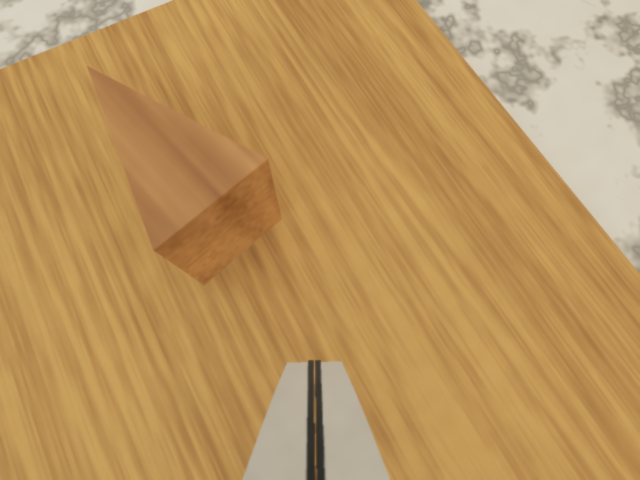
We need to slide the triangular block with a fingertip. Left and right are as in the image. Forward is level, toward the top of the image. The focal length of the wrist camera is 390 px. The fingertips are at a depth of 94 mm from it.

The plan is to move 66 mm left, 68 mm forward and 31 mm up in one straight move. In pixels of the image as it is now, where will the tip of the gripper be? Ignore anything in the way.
(10, 53)

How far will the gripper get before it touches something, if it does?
About 43 mm
